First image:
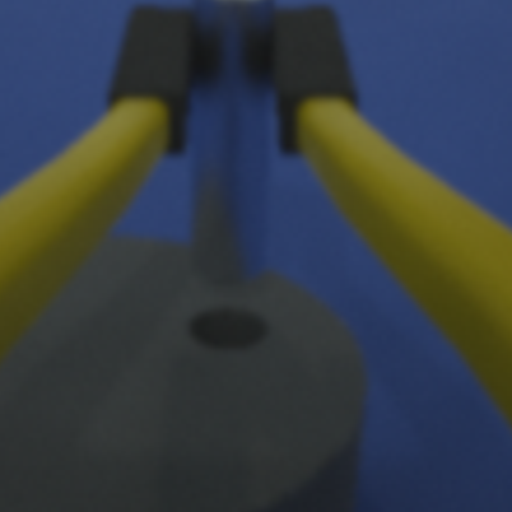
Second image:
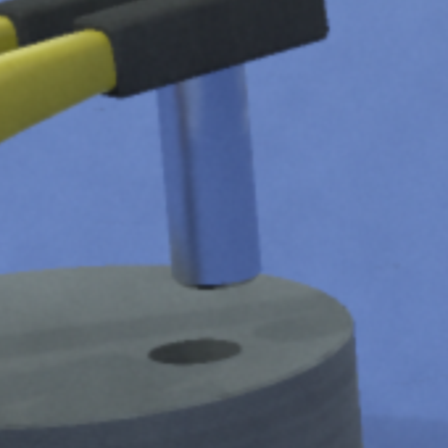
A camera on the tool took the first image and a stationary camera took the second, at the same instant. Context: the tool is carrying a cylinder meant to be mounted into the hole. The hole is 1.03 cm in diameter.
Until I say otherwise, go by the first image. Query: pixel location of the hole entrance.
x=227, y=328
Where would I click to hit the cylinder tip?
x=227, y=268
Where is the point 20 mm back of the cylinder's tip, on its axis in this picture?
x=230, y=134
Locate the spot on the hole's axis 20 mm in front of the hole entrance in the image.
x=231, y=199
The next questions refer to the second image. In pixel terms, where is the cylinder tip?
x=217, y=279
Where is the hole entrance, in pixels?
x=194, y=351
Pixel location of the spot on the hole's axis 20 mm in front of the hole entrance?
x=179, y=176
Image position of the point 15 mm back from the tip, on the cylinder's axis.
x=206, y=147
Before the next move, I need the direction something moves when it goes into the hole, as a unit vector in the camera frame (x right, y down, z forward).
[0.13, 0.97, 0.22]
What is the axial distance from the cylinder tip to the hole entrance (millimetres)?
7.4
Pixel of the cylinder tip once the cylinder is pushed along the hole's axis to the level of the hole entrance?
x=222, y=344
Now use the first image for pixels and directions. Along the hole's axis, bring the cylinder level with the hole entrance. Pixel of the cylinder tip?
x=226, y=313
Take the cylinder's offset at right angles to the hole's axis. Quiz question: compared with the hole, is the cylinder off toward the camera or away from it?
Away from it
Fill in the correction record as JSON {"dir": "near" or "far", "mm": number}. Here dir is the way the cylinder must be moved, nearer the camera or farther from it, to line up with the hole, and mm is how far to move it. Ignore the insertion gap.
{"dir": "near", "mm": 3.8}
